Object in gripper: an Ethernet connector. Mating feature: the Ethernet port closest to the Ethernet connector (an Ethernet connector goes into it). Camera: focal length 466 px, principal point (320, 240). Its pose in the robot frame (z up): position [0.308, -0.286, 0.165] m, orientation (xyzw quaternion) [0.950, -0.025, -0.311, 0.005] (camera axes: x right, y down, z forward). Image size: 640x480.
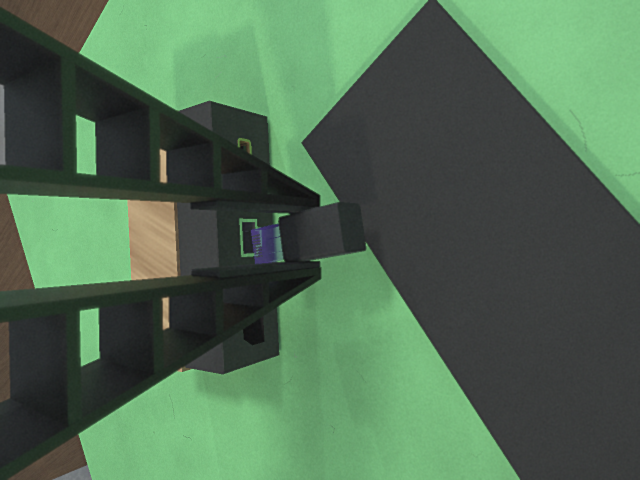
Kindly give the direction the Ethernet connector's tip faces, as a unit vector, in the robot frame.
[-0.99, -0.12, 0.01]
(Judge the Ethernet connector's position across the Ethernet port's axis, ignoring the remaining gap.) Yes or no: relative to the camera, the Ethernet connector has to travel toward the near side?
No
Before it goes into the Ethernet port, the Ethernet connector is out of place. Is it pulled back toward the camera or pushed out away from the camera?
Pulled back
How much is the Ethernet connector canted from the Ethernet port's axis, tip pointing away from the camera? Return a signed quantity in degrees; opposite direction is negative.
-1
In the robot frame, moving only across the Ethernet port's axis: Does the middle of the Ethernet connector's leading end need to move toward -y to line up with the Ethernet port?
no
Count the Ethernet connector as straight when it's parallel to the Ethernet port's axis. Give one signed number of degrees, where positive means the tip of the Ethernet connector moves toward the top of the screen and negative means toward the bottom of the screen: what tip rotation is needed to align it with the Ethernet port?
7
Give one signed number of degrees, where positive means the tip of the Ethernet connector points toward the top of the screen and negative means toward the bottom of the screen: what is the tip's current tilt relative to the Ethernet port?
-7
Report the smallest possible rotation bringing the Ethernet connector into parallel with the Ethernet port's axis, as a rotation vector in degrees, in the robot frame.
[0, 0, -7]
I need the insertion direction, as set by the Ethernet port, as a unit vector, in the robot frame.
[-1.00, 0.00, 0.00]
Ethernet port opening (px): (249, 237)
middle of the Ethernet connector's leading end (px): (259, 246)
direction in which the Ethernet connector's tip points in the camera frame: [-0.80, 0.16, 0.58]
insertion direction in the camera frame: [-0.81, 0.04, 0.59]
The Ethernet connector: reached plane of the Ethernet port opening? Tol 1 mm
no
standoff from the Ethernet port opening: 13.8 mm
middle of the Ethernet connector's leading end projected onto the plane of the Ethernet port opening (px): (231, 248)
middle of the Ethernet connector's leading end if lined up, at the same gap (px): (276, 235)
